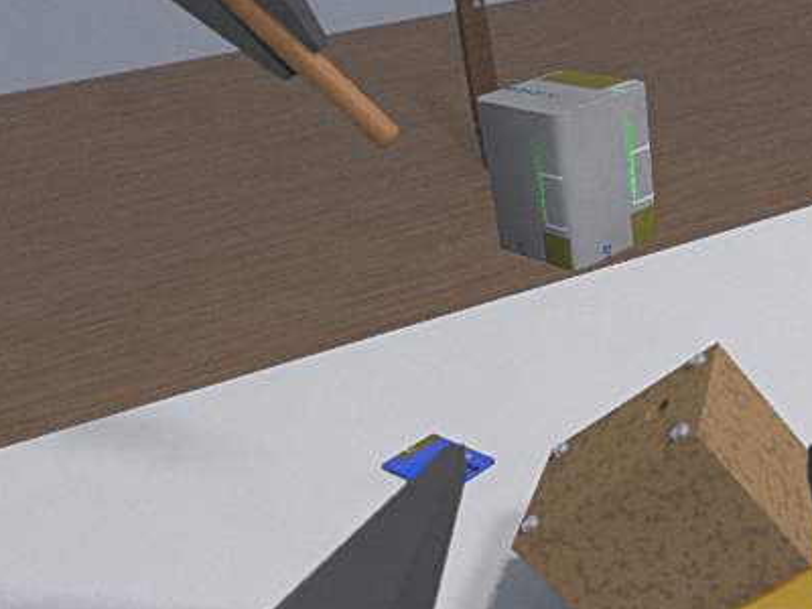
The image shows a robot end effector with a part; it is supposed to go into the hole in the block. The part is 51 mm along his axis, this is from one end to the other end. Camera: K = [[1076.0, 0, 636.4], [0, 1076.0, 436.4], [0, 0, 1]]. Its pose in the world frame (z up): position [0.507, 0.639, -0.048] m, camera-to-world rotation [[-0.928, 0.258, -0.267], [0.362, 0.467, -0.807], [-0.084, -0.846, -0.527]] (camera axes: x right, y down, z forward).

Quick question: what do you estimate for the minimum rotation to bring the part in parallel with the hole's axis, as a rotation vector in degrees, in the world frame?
[-2, -5, 0]
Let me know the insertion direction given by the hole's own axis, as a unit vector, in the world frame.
[-0.49, 0.29, -0.82]
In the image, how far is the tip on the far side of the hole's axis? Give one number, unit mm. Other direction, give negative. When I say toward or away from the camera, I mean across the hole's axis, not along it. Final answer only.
-3.4
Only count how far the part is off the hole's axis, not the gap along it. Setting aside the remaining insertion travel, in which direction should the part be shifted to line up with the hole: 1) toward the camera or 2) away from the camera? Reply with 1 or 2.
2
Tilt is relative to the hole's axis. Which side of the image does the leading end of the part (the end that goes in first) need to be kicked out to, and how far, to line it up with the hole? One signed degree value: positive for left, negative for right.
5°
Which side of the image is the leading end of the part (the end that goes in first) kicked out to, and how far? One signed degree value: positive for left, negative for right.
-5°
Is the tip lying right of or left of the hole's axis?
left
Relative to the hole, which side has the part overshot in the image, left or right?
Left
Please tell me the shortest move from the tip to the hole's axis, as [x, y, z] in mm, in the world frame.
[-4.5, -3.3, 1.5]
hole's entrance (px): [657, 409]
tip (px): [391, 141]
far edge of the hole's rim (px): [654, 406]
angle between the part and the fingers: 5°
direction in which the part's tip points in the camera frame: [0.70, 0.65, 0.29]
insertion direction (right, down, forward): [0.63, 0.70, 0.33]
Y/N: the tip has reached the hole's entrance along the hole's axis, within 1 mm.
no
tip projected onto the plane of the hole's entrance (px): [645, 425]
